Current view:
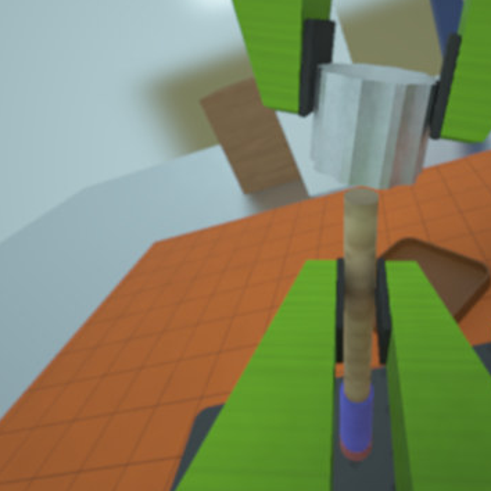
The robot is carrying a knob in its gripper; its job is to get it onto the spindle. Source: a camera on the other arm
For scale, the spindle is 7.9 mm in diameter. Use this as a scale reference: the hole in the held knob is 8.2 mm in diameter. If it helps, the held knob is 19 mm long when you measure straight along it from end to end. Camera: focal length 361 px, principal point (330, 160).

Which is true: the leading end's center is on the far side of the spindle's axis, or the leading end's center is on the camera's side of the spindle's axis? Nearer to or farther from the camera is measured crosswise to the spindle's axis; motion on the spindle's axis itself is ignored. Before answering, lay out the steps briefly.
Leading end at (365, 164), spindle at (361, 196)
Gap along the axis ≈ 9.8 mm
Pushed straight on, it lands at (364, 205)
Its miss has a component of 9.2 px towards the camera
Scale that way ≈ 2.3 px/mm
Offset = 9.2 / 2.3 = 4.0 mm
Final answer: camera's side

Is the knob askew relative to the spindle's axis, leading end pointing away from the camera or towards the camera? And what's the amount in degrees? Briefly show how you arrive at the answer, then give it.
If it were straight, the knob would be seen about 65° from end-on
It's seen about 68° from end-on
Its rear end leans 68 - 65 = 3° away from the camera, so its leading end points towards the camera
Final answer: towards, 3°

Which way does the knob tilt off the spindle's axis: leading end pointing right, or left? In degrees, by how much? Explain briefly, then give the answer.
Leading end at (365, 164)
10 mm back along its center line: (371, 117)
If it were straight, that would be at (366, 117)
The difference has a component of 5.5 px right
At about 5.17 px/mm, that's 5.5 / 5.17 = 1.1 mm
Its rear end leans asin(1.1 / 10) = 6° that way, so its leading end points left
Final answer: left, 6°

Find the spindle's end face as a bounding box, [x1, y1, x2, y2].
[344, 187, 378, 205]

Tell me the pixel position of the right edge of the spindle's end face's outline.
(378, 196)

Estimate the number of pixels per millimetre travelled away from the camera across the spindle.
2.2

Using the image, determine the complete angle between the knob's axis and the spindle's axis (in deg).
7°
